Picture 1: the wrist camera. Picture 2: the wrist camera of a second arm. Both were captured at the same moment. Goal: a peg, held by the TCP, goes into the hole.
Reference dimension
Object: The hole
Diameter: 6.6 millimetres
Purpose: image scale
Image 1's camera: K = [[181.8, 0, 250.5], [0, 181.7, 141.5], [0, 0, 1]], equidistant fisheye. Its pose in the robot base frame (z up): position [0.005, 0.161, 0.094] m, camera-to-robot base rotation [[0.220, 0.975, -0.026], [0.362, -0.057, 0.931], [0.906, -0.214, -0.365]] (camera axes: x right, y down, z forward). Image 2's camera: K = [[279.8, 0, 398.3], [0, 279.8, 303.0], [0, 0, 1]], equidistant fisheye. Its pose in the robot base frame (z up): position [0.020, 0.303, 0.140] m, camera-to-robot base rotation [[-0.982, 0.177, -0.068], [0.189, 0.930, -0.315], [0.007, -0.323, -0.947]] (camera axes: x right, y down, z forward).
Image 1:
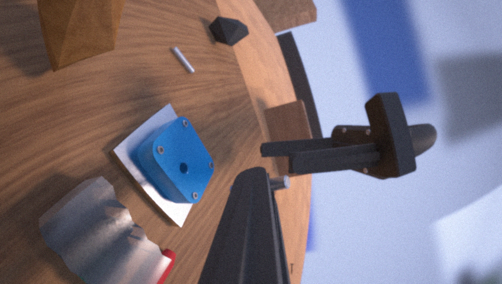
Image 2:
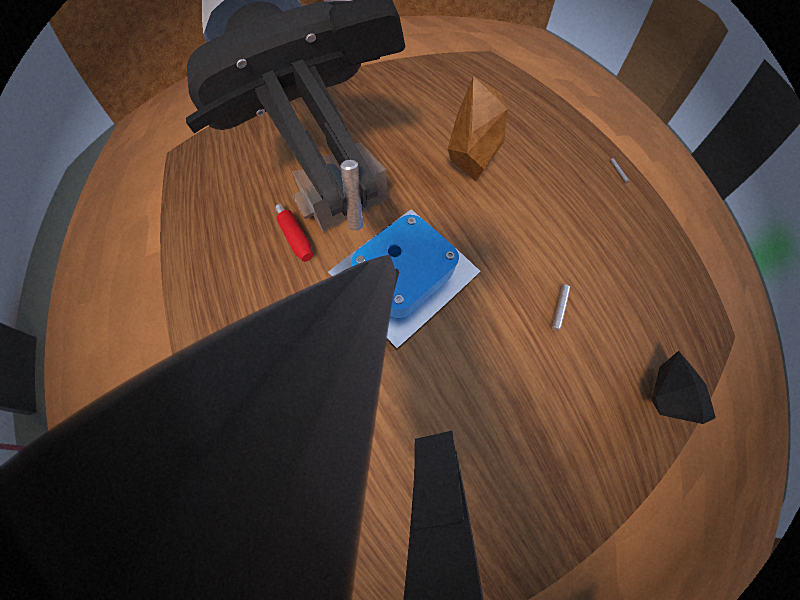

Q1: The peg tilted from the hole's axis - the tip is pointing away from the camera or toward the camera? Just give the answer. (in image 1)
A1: Away
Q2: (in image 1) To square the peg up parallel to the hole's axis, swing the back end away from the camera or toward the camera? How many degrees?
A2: 10° away
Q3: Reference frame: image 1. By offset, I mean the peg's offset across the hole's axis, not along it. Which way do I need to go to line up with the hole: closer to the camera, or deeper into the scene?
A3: Closer to the camera.
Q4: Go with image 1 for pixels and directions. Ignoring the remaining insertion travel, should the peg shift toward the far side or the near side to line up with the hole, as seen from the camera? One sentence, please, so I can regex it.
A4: It should shift toward the near side.
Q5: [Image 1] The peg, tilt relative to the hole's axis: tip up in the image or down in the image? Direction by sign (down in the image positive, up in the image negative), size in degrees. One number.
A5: 2
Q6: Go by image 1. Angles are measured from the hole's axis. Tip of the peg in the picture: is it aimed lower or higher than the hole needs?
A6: lower
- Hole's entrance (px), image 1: [184, 168]
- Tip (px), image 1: [232, 190]
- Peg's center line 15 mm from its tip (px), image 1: [258, 186]
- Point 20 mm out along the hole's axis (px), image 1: [212, 162]
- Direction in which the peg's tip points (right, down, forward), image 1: [-0.82, 0.26, 0.51]
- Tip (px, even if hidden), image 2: [355, 226]
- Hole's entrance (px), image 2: [394, 250]
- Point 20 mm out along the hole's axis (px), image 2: [394, 227]
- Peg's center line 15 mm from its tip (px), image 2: [352, 197]
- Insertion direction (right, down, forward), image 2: [-0.01, 0.32, 0.95]
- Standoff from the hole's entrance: 26.8 mm
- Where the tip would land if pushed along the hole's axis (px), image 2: [363, 258]
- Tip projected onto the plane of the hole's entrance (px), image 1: [192, 194]
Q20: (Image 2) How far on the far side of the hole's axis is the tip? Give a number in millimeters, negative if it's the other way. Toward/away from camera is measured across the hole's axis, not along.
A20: -2.1
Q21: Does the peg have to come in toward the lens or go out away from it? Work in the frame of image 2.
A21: out
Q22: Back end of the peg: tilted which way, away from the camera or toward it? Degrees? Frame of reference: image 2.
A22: Away from the camera, 10°
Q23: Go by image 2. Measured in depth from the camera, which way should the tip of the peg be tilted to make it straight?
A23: Away from the camera
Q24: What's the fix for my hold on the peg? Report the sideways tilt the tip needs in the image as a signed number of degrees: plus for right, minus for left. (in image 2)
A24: 3°
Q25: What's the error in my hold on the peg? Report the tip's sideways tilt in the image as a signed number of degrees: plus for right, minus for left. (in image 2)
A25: -3°
